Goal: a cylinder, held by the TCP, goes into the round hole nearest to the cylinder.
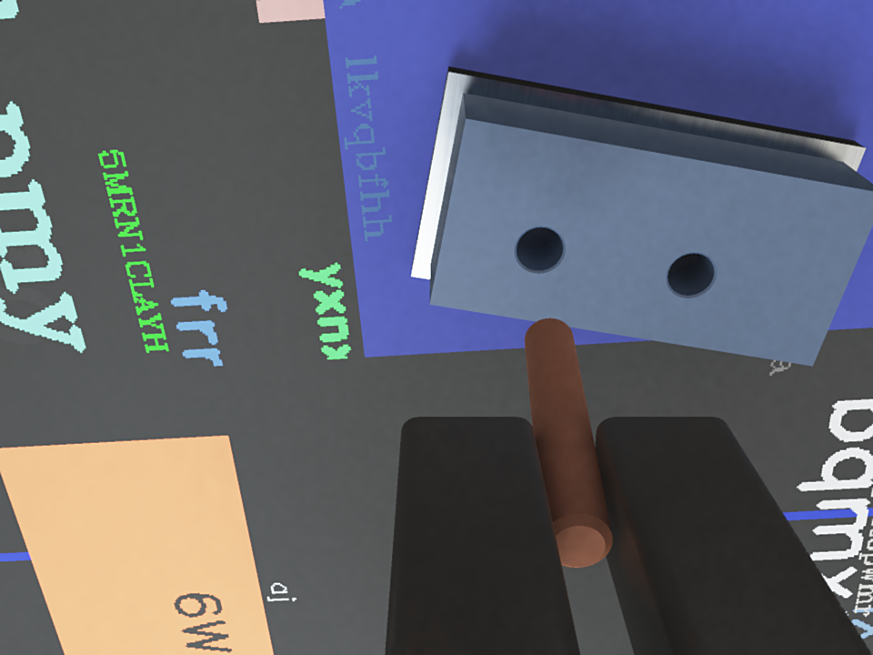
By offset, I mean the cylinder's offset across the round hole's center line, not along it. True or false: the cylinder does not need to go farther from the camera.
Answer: True

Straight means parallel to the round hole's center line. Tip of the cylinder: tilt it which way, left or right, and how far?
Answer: 2° to the left

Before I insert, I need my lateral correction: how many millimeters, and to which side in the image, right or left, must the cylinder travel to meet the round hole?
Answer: 1 mm, right

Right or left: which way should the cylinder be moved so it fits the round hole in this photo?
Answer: right
